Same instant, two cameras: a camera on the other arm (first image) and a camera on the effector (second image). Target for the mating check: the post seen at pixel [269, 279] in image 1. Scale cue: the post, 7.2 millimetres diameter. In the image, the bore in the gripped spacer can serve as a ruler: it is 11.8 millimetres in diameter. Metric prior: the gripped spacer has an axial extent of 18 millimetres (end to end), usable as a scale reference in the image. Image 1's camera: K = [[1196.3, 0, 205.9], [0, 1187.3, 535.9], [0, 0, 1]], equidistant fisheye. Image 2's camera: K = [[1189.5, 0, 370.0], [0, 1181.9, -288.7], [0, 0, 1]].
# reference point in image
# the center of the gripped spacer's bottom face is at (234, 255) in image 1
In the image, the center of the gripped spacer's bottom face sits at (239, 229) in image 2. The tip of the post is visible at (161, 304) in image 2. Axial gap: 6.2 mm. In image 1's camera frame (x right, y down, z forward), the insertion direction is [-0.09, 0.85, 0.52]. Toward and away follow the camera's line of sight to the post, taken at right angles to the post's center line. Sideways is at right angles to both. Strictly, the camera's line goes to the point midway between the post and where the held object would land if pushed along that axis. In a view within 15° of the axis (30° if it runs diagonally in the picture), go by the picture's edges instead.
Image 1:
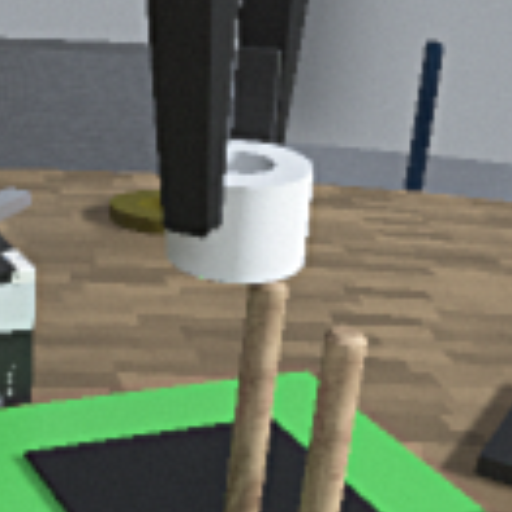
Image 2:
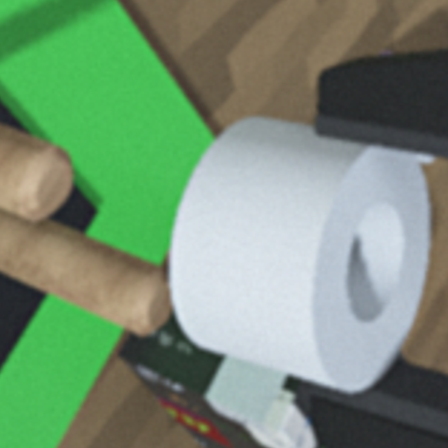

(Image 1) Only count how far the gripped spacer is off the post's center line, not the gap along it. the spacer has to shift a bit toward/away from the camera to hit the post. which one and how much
away, 7 mm
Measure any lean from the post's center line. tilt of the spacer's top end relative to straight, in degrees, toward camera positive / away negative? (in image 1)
+6°
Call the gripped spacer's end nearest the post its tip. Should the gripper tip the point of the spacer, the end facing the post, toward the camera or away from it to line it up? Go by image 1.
Toward the camera
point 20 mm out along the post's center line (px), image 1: (281, 175)
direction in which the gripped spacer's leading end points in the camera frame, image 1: [-0.05, 0.79, 0.61]
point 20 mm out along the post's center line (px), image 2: (310, 369)
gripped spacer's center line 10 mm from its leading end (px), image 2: (313, 247)
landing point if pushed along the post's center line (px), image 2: (196, 213)
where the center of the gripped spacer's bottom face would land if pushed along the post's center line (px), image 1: (230, 288)
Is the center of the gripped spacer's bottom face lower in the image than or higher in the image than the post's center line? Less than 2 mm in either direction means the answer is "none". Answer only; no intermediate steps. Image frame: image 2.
higher
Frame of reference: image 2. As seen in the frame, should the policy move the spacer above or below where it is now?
Below
